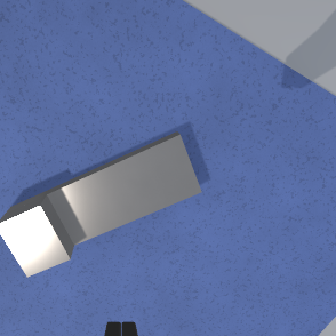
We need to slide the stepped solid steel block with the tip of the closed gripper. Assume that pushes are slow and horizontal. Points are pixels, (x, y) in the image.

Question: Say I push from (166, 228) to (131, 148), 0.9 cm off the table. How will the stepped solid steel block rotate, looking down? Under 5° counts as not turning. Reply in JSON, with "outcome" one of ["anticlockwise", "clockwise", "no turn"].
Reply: {"outcome": "anticlockwise"}
